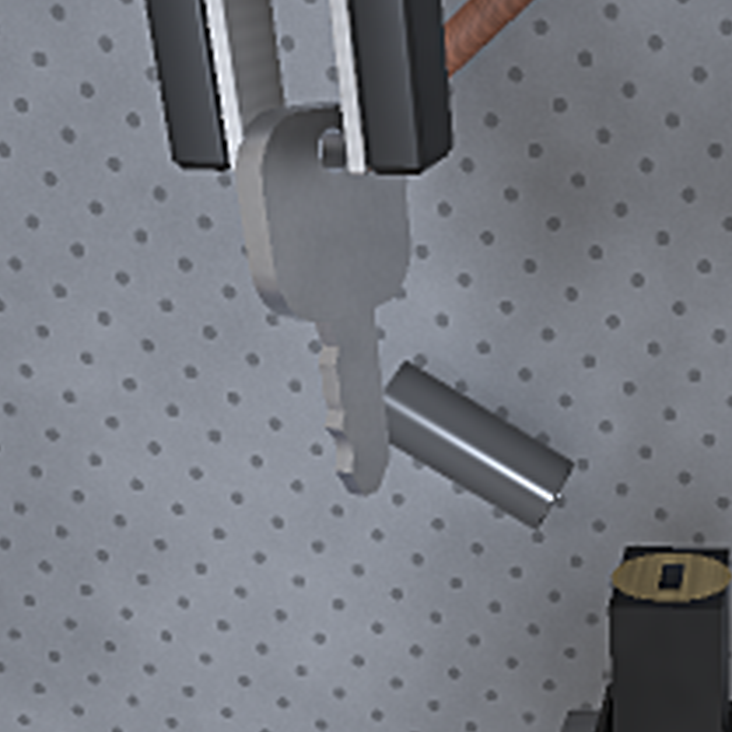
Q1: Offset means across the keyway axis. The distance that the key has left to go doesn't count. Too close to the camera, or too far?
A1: Too far.
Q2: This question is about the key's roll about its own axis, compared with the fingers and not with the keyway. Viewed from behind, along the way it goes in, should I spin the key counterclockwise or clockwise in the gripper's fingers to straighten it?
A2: counterclockwise
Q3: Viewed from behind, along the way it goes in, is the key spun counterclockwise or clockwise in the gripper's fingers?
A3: clockwise
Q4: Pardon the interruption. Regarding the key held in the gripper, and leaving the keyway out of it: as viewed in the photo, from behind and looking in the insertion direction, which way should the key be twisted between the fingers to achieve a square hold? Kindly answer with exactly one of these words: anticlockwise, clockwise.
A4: anticlockwise
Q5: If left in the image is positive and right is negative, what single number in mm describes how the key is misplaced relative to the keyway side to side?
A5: +31.8 mm
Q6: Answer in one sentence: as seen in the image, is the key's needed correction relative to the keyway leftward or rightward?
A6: Its needed correction is rightward.
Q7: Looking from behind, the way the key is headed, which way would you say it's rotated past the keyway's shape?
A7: Clockwise.
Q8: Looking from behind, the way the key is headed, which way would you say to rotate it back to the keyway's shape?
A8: Counterclockwise.
